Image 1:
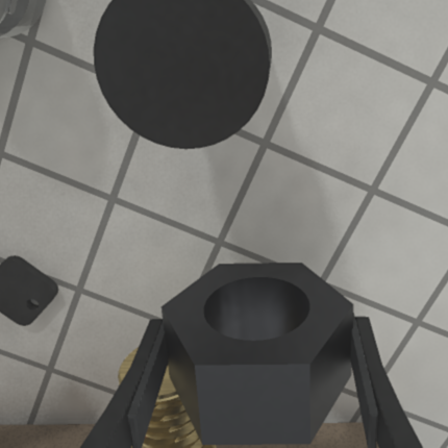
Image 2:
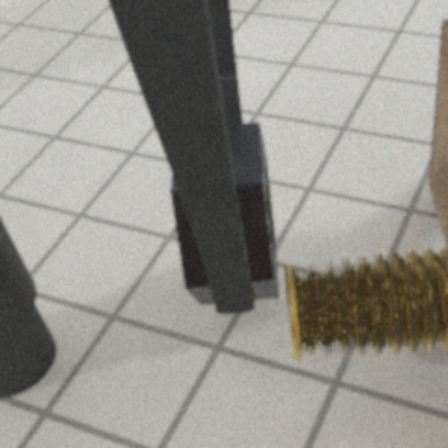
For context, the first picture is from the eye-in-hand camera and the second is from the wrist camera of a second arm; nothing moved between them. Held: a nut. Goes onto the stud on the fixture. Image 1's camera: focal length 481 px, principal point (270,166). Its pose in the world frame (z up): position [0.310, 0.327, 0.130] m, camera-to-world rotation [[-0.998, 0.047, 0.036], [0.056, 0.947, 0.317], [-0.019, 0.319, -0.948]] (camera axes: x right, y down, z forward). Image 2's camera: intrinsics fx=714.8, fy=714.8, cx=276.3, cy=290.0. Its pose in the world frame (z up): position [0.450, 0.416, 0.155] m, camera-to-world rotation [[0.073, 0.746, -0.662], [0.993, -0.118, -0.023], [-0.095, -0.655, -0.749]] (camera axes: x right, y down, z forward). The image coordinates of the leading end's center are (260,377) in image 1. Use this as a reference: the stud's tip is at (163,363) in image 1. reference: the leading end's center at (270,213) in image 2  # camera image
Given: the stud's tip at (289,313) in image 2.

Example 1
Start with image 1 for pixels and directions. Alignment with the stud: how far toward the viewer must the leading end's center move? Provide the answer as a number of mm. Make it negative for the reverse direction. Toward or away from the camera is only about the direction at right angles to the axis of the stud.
-13

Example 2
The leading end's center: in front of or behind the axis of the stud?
In front

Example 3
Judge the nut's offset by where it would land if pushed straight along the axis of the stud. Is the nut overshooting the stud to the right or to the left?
right

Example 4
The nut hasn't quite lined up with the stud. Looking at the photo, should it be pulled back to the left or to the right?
It should be pulled back to the left.

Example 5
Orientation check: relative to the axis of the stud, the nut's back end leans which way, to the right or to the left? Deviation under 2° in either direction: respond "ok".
ok
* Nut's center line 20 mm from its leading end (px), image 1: (256,306)
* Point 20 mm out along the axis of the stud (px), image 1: (155,298)
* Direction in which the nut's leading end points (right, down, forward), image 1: [0.03, 0.95, 0.32]
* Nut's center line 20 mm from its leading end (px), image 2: (190,221)
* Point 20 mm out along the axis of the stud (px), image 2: (203,321)
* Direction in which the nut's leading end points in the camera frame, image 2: [0.99, -0.10, -0.04]
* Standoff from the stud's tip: 2 mm
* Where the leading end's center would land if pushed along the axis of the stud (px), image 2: (280,212)
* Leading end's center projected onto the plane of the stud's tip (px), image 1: (260,385)

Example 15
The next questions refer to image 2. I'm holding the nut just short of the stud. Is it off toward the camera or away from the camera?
It's off away from the camera.
